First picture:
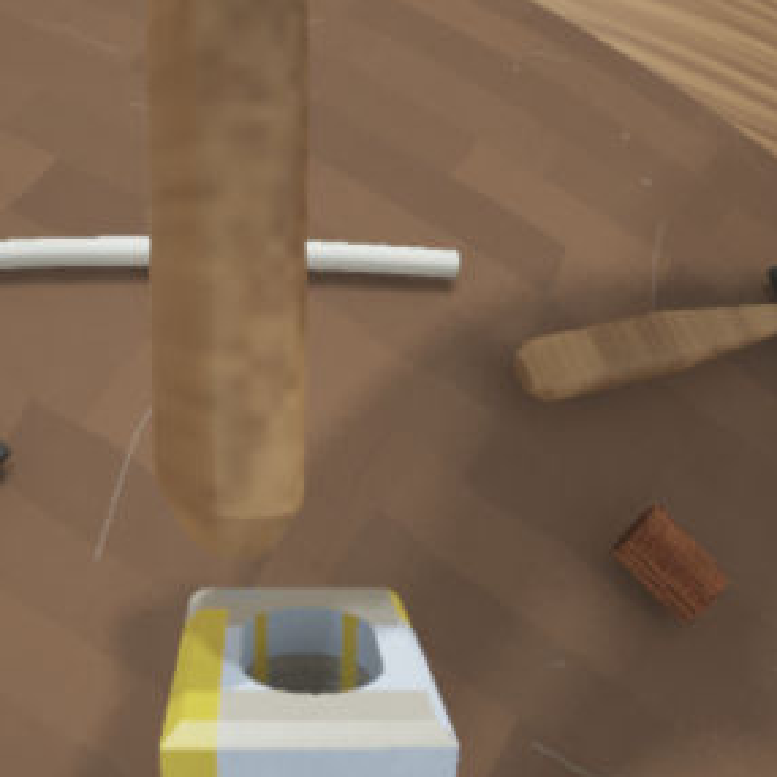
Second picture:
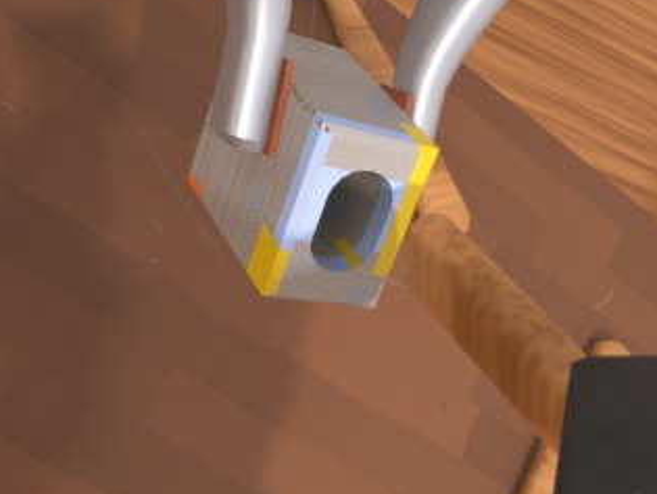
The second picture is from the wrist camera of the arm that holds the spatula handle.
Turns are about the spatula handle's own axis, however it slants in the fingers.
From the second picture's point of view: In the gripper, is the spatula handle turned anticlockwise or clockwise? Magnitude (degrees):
Clockwise, 5.9 degrees
